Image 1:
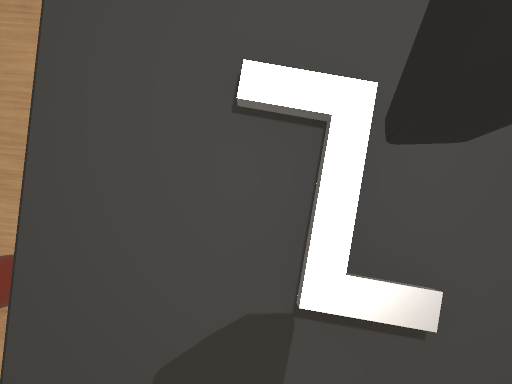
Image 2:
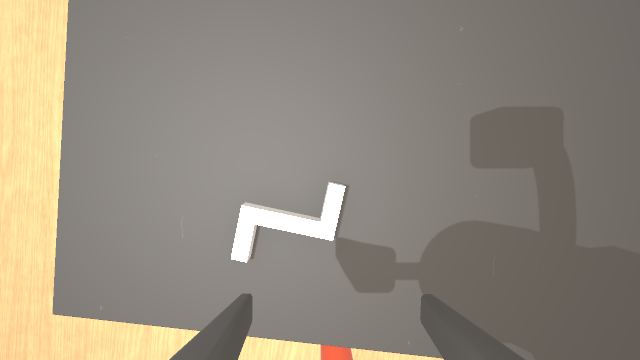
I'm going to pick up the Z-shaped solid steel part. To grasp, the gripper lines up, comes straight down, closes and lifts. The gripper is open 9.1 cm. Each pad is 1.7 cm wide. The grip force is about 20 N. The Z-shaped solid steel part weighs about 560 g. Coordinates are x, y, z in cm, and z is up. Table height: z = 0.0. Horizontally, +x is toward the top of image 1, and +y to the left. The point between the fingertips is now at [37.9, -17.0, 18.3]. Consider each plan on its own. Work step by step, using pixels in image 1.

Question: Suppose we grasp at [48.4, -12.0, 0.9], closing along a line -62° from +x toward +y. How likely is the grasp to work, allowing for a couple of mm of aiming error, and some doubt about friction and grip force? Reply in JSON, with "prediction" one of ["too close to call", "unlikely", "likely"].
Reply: Open fingertips: [144, 114] and [307, 29]
Their height above the table: 0.9 cm
Way in: clear.
The fingers overlap it by 0.9 cm from their tips.
They meet a corner or a slope.
That's too steep for friction to hold.
Answer: {"prediction": "unlikely"}

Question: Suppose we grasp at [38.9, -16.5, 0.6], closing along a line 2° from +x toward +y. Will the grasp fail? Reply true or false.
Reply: Open fingertips: [314, 173] and [321, 360]
Their height above the table: 0.6 cm
Way in: a finger hits the Z-shaped solid steel part at [331, 169].
Answer: true

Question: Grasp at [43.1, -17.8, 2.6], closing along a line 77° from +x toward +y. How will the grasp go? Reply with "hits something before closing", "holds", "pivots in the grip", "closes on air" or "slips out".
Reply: Open fingertips: [252, 155] and [445, 200]
Their height above the table: 2.6 cm
Way in: clear.
Between the pads: nothing. They close 0.7 cm short of it.
Answer: closes on air

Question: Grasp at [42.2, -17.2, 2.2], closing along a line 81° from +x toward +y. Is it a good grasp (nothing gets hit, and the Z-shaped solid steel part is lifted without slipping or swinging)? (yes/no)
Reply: Open fingertips: [239, 181] and [432, 210]
Their height above the table: 2.2 cm
Way in: clear.
Between the pads: nothing. They close 0.3 cm short of it.
Answer: no

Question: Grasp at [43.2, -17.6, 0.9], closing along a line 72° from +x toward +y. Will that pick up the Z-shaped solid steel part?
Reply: Open fingertips: [251, 148] and [428, 207]
Their height above the table: 0.9 cm
Way in: clear.
The fingers overlap it by 1.0 cm from their tips.
Width at the pads: 2.0 cm
Once gripped, the pads press on it about 5° from head-on.
Weight: about 560 g
Center of mass: [336, 195], 0.9 cm horizontally from the middle of where it's gripped
The pads can hold that.
Answer: Yes
